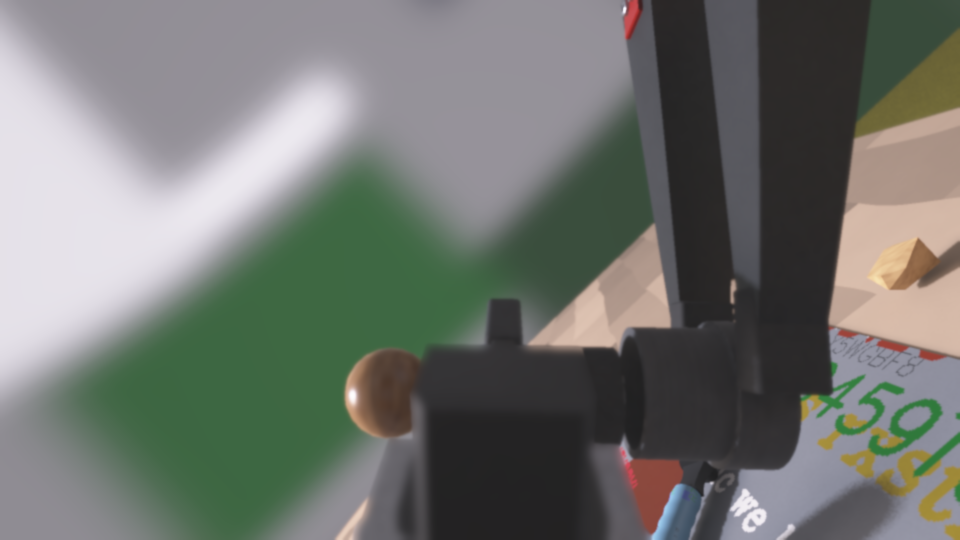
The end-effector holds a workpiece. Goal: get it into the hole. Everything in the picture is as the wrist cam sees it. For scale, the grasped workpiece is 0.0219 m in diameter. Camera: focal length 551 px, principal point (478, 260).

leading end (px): (615, 397)
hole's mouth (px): (630, 391)
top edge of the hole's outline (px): (627, 335)
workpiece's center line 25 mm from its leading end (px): (501, 394)
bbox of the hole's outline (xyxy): [618, 335, 644, 450]
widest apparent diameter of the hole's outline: 115 px
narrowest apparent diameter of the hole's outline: 26 px
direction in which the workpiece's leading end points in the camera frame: [1.00, 0.01, -0.05]
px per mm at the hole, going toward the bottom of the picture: 4.6
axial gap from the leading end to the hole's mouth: 3.9 mm
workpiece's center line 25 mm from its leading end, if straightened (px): (501, 395)
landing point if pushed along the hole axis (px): (633, 397)
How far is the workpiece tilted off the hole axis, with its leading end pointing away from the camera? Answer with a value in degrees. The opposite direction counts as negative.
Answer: 0
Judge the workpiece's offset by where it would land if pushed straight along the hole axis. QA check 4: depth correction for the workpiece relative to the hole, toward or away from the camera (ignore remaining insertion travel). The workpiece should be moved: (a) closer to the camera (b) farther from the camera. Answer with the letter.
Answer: b
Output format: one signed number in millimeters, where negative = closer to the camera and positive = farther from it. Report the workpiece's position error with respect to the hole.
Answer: -2.8
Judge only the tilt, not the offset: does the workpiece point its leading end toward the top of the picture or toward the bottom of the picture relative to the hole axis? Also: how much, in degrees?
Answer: 0 deg
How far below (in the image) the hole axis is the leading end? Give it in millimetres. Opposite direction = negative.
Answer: +1.4
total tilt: 0 deg
